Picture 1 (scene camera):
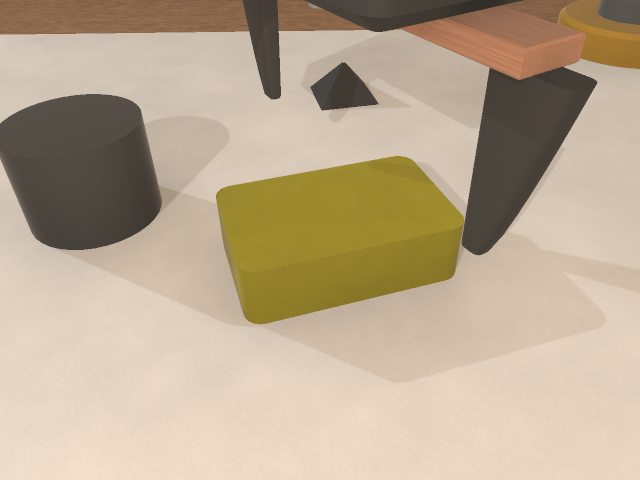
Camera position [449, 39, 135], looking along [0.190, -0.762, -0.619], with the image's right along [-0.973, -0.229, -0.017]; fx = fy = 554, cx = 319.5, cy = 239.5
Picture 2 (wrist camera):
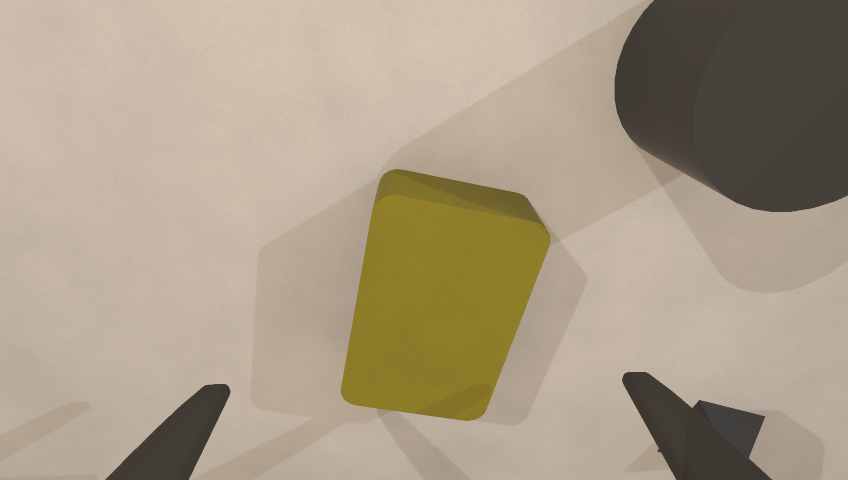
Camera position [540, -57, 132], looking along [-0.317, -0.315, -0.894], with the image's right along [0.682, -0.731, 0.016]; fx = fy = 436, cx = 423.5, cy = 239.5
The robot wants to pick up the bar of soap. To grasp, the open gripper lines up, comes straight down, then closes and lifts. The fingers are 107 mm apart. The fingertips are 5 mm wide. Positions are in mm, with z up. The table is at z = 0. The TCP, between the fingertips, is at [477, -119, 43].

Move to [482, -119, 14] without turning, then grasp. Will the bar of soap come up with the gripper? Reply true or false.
true

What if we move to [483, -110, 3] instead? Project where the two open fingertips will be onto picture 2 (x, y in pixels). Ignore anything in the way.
[261, 278] and [571, 270]
